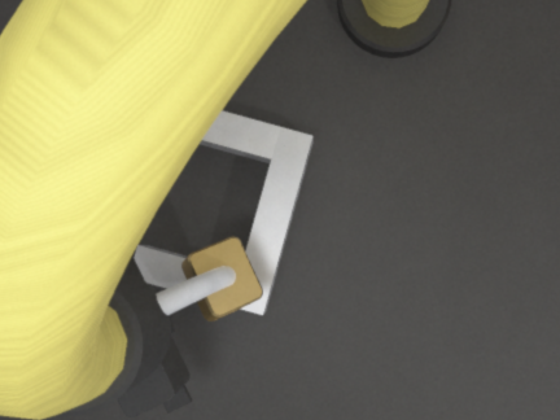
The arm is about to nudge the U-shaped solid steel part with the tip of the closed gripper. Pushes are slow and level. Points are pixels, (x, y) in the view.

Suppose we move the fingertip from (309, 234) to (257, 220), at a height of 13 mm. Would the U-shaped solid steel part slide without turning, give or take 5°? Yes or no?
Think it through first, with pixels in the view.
In the view, it goes mostly left.
The center of mass is at (238, 212).
The push's line passes through the center of mass.
Pushing left, through the center of mass, slides it with almost no turn.
Answer: Yes
